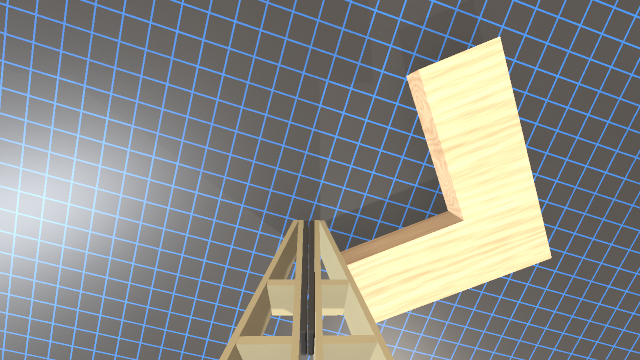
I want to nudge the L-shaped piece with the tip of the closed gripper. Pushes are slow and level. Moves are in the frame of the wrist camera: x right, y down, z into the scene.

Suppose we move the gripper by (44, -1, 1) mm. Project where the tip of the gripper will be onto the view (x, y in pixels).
(431, 231)

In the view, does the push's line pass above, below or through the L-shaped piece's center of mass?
Below it

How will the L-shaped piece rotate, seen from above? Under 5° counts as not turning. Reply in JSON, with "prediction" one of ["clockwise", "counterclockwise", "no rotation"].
{"prediction": "counterclockwise"}

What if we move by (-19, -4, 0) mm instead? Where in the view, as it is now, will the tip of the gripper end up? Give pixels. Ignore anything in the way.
(254, 224)

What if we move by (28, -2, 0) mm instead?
(387, 230)

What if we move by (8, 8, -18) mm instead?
(332, 276)

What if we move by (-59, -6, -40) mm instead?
(14, 243)

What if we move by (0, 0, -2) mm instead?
(308, 236)
